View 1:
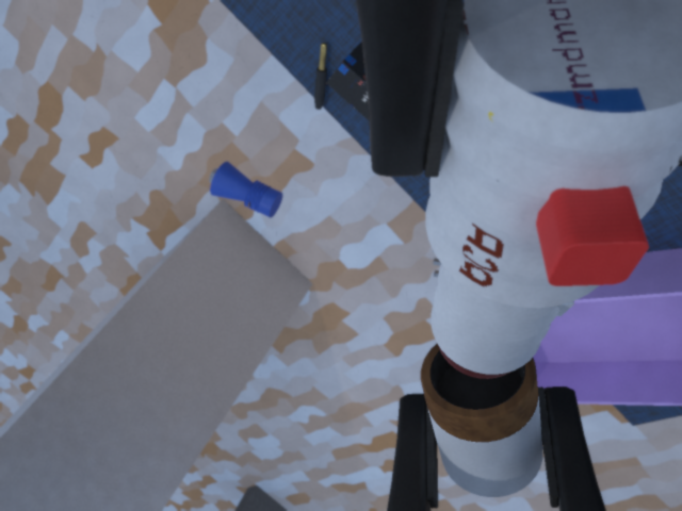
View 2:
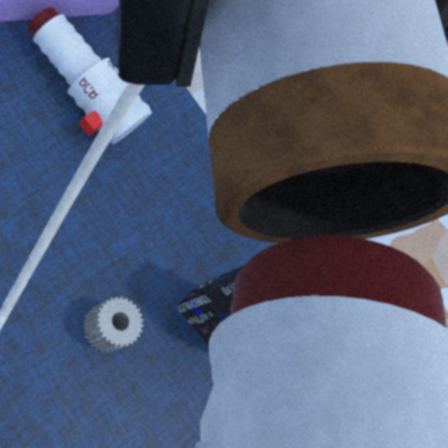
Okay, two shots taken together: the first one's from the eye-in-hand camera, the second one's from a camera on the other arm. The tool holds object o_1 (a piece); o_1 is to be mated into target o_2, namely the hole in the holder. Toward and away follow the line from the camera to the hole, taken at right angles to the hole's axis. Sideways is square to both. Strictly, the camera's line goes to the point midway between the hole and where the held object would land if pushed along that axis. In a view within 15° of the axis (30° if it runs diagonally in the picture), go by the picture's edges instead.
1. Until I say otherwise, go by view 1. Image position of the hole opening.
[476, 369]
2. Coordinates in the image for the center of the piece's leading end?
[480, 338]
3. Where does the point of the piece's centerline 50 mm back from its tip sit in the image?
[536, 180]
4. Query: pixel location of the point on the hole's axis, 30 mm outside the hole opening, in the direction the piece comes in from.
[458, 264]
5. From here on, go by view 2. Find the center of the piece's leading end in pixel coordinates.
[332, 291]
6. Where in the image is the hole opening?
[343, 205]
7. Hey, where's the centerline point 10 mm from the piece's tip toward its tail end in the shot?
[334, 394]
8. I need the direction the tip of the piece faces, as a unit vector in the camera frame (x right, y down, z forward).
[0.22, -0.74, 0.64]
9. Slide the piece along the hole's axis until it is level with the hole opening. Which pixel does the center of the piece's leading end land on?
[319, 212]
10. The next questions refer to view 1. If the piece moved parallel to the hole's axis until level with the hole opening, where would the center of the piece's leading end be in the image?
[484, 362]
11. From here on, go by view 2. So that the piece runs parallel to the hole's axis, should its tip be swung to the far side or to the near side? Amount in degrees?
Near side, 19.7°
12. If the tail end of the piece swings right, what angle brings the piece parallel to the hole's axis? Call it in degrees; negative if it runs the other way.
6.7
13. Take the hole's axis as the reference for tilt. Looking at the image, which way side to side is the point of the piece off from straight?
Right
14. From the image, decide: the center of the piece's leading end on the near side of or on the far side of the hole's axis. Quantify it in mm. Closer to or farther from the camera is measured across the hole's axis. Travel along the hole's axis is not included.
Far side, 1.0 mm
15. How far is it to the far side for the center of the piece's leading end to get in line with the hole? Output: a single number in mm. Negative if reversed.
-1.0
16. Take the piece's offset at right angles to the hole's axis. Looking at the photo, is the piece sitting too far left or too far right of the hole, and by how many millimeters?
Too far left, 2.2 mm
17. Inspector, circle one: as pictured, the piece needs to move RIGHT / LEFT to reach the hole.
Right
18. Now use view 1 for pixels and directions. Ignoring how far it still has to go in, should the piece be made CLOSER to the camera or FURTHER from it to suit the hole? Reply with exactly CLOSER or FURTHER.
CLOSER
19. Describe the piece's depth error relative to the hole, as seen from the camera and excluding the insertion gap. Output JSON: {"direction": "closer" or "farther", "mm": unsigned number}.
{"direction": "farther", "mm": 1.6}
